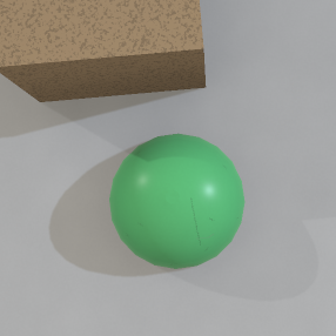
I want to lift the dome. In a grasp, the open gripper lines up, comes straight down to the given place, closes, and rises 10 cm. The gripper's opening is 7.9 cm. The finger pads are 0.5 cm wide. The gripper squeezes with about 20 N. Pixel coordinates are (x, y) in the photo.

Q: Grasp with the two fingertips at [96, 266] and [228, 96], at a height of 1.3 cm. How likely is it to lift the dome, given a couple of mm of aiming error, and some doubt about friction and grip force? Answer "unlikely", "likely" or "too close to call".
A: too close to call
